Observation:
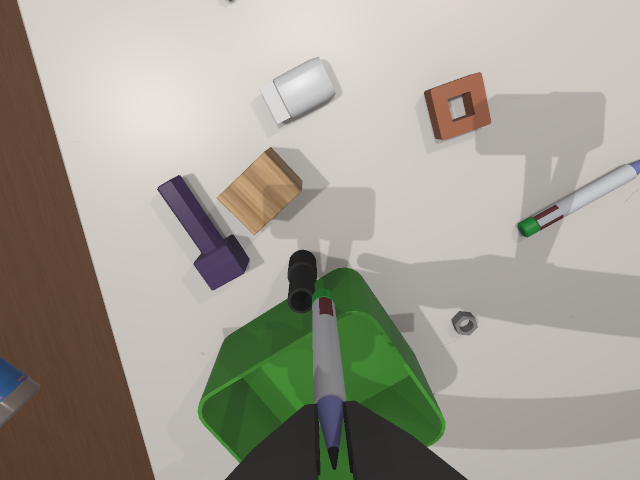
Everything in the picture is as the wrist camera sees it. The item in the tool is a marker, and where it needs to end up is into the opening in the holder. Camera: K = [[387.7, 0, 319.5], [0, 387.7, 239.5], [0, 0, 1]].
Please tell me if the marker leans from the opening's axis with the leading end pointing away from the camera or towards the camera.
Towards
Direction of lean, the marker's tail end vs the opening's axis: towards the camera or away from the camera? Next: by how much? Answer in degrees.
3° away
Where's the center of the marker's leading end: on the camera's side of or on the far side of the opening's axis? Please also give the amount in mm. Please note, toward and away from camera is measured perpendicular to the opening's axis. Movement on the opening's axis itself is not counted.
7.3 mm to the camera's side
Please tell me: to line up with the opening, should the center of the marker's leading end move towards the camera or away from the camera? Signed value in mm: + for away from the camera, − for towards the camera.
7.3
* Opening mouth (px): [301, 301]
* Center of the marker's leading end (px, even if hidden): [322, 297]
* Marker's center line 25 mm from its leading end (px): [324, 321]
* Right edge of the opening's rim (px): [312, 300]
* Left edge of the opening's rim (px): [290, 301]
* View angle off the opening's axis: 26°
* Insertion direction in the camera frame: [-0.03, -0.30, 0.95]
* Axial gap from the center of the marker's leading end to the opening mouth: 11.0 mm
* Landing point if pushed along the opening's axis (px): [322, 289]
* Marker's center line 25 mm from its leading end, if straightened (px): [324, 319]
